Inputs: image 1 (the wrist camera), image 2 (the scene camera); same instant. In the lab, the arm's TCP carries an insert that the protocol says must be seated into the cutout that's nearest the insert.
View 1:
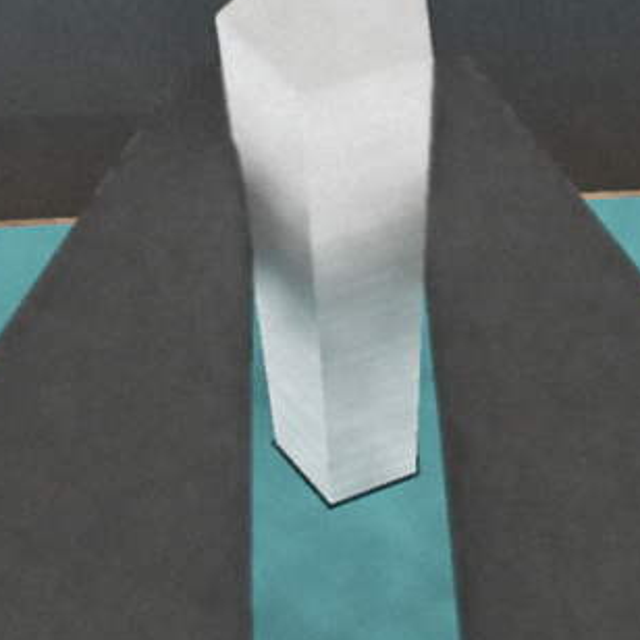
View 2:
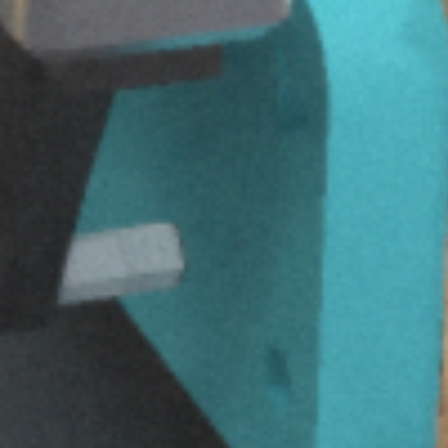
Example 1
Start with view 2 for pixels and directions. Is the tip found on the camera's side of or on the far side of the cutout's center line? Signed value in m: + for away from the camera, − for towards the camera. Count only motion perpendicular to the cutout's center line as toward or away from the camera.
0.0000
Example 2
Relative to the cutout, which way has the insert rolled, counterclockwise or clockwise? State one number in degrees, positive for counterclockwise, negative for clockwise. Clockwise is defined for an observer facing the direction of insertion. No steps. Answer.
0
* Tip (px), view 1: [351, 436]
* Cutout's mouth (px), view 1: [351, 437]
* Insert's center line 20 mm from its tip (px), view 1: [342, 226]
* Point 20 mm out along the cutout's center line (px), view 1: [342, 228]
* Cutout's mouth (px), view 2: [173, 252]
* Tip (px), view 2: [172, 253]
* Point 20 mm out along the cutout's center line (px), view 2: [19, 275]
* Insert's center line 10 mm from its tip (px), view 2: [96, 264]
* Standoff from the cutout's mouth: 0.0001 m
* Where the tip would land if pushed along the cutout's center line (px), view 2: [173, 252]
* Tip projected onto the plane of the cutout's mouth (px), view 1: [351, 437]
